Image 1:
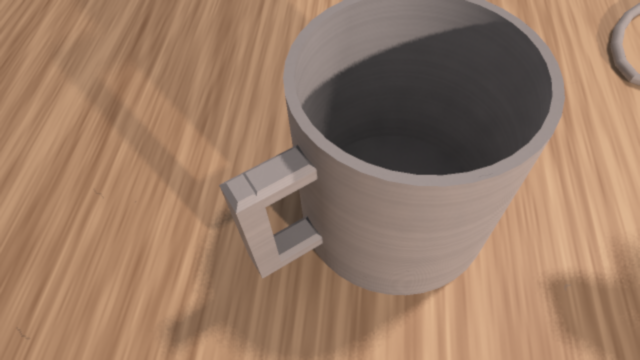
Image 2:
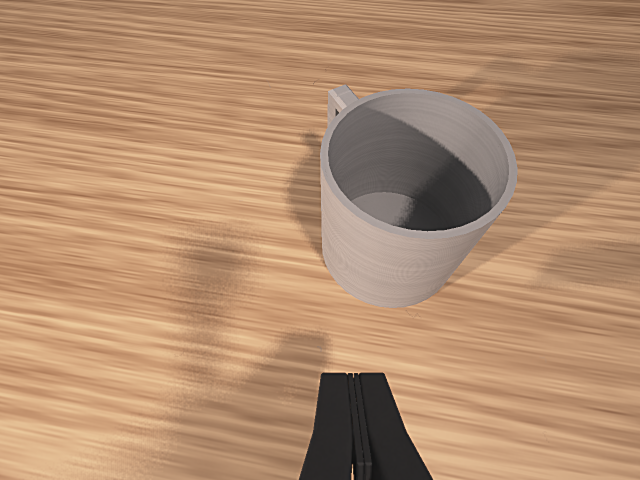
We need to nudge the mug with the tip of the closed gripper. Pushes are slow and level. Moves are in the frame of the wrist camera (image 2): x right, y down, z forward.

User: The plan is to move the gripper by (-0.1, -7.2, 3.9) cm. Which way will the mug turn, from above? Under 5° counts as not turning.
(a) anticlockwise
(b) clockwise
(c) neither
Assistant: b

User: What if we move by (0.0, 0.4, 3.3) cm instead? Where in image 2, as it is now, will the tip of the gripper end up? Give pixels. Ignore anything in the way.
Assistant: (346, 367)

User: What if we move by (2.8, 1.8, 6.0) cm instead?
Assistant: (394, 374)
